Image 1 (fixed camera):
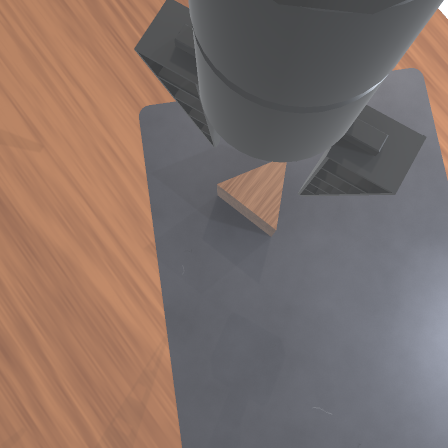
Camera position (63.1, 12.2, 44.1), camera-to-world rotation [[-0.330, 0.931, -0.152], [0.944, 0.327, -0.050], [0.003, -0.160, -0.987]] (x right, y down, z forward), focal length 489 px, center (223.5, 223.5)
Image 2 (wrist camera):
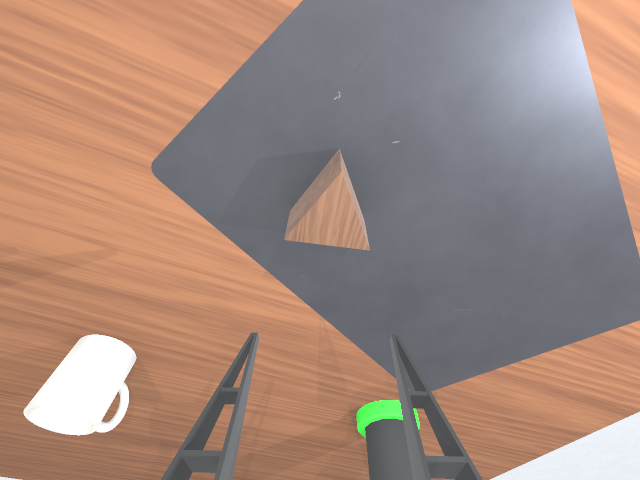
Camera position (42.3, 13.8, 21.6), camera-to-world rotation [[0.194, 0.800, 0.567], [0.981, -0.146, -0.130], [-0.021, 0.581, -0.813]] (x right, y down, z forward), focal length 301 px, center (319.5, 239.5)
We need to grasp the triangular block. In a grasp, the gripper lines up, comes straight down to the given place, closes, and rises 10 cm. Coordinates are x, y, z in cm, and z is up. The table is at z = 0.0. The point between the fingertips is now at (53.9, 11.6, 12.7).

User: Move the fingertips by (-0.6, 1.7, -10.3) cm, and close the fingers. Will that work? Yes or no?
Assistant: No

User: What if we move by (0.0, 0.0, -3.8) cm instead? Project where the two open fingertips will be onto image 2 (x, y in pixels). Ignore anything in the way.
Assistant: (270, 279) and (379, 281)

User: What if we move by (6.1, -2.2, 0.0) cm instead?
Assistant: (254, 403) and (358, 405)

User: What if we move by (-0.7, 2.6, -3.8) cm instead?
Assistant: (312, 263) and (425, 265)

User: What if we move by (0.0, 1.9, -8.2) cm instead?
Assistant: (307, 232) and (398, 233)

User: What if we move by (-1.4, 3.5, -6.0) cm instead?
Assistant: (326, 230) and (432, 231)

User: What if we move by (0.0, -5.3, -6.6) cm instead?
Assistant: (201, 261) and (293, 262)

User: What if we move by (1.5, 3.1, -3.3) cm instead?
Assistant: (328, 298) and (437, 299)

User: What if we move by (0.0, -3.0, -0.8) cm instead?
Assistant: (204, 328) and (327, 330)
